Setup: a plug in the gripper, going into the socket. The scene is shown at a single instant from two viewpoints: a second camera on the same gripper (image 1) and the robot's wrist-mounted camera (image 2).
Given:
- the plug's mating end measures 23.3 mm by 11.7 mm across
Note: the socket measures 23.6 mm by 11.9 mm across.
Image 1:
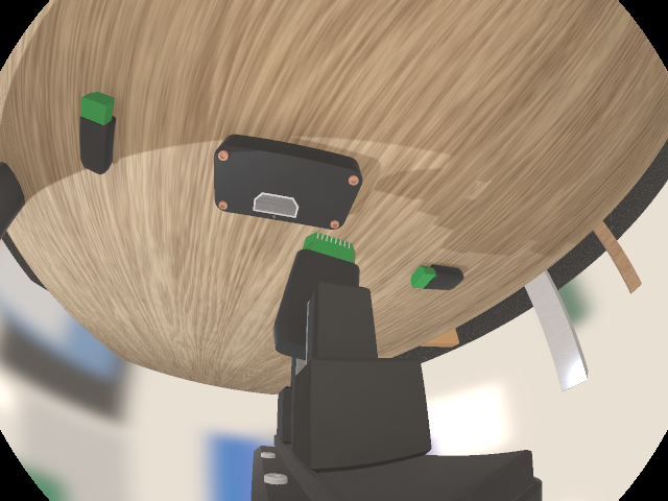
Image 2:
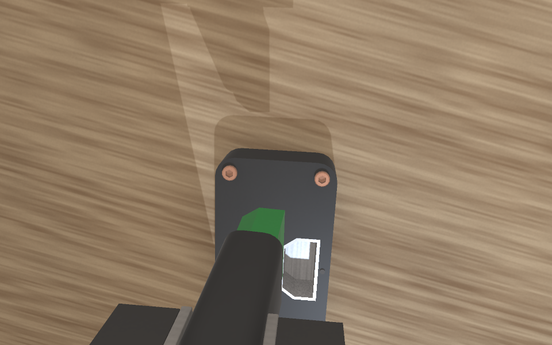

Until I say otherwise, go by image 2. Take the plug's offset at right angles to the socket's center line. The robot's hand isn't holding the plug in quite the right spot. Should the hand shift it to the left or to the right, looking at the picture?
It should shift it to the right.
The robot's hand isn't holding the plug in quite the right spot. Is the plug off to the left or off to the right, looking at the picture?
It's off to the left.
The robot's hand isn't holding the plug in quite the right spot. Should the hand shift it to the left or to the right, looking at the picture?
It should shift it to the right.
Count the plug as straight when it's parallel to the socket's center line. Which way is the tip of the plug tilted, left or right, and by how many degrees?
Right, 3 degrees
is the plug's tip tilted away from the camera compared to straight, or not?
no
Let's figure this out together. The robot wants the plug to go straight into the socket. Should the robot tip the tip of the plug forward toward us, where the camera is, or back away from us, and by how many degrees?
Back away from us, 11 degrees.
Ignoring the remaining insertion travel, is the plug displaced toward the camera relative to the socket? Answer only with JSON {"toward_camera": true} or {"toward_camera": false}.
{"toward_camera": true}
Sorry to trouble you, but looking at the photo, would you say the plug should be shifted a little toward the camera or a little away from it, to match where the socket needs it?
away
